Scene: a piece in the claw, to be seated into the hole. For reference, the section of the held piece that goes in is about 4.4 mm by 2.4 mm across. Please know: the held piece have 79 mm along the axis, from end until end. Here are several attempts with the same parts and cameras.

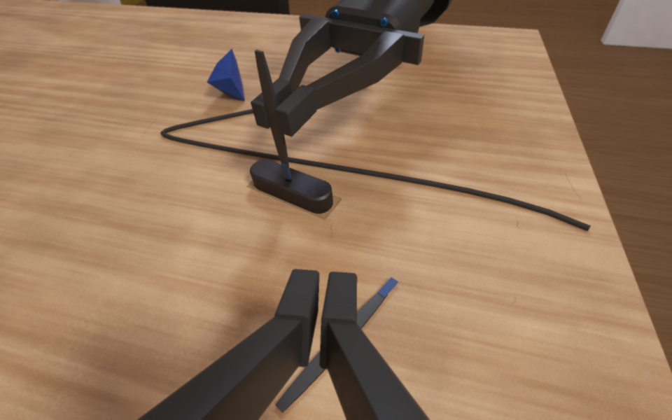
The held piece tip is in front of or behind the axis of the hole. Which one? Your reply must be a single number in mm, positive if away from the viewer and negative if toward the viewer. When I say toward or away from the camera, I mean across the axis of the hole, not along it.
0.0

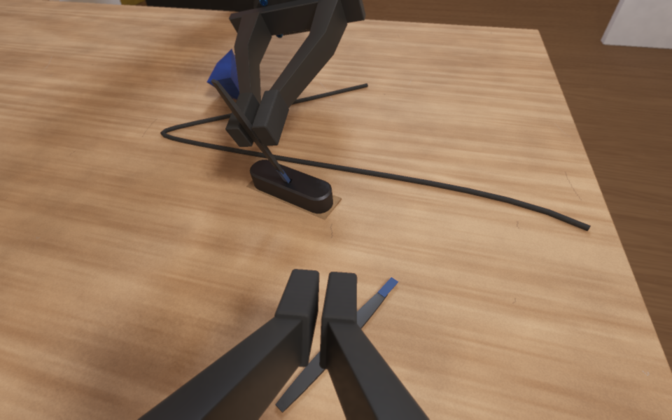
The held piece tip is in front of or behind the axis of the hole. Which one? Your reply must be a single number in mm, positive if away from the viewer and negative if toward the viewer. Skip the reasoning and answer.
-0.9

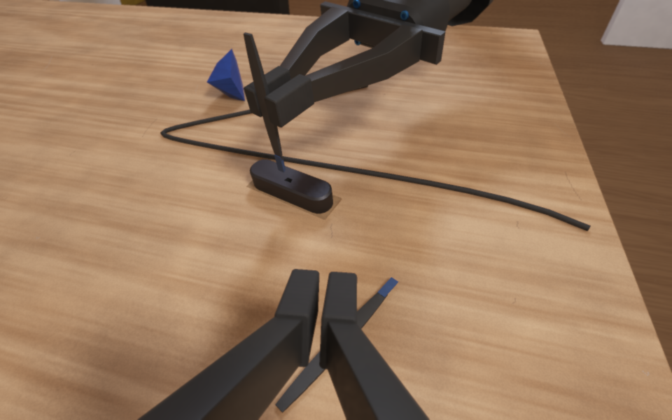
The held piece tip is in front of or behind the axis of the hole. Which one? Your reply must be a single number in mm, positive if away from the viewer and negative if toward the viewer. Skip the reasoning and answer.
-2.2

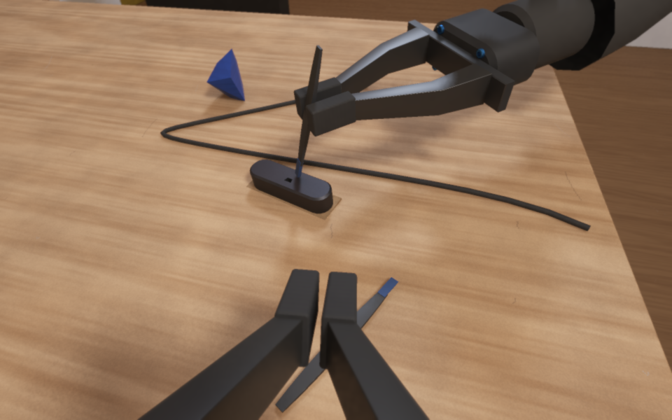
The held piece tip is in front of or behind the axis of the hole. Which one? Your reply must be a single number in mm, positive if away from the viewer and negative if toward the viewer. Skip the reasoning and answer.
1.4

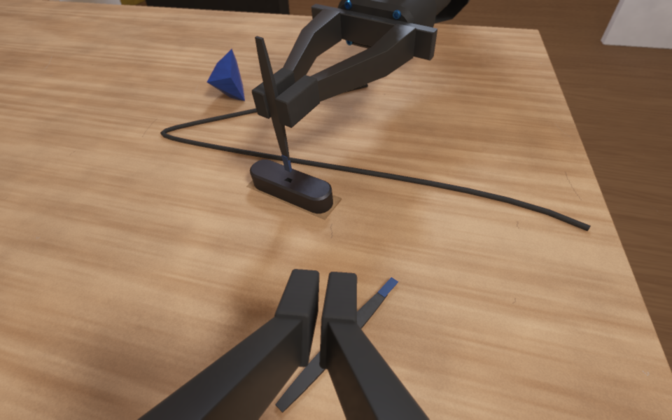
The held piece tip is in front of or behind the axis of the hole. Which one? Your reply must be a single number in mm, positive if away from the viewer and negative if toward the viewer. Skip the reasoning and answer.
0.1

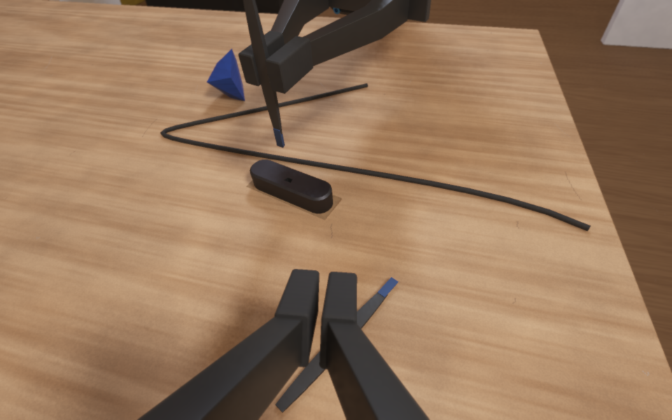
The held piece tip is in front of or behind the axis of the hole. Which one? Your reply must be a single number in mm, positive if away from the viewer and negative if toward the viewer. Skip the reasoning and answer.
-1.8
